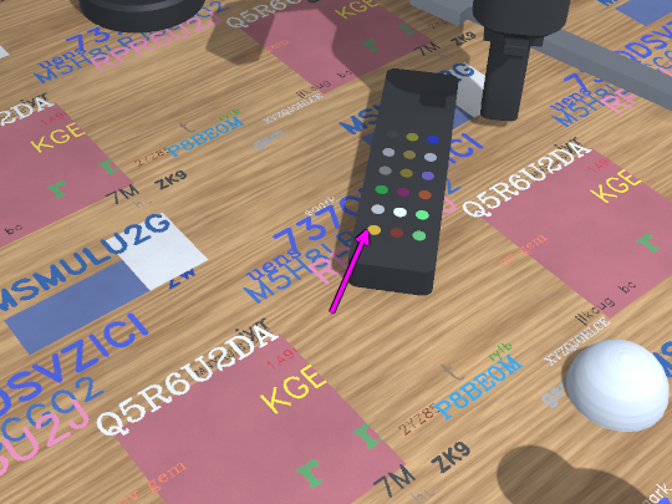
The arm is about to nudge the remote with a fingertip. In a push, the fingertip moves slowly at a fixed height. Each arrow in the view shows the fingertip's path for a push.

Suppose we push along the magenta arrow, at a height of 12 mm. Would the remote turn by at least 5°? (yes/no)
no
